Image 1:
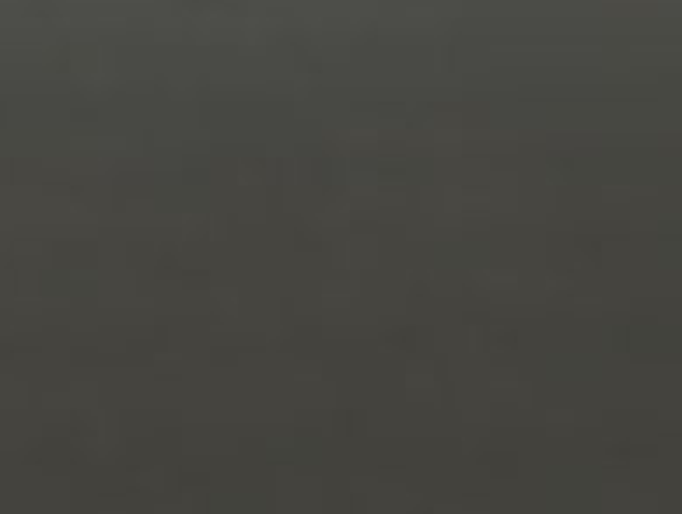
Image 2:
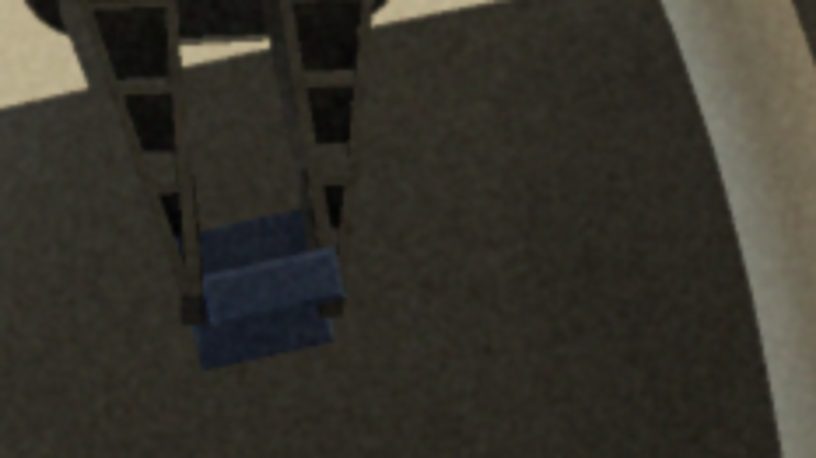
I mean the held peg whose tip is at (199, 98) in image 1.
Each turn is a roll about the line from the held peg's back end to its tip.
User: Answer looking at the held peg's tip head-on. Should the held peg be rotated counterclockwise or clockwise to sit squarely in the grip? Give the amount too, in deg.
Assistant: 9° clockwise

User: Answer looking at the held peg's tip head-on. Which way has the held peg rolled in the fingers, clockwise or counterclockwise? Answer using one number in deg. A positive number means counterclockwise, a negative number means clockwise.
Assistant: 9

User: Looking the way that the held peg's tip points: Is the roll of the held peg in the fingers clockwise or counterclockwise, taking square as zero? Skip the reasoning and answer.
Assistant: clockwise

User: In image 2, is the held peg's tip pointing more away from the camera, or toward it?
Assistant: toward
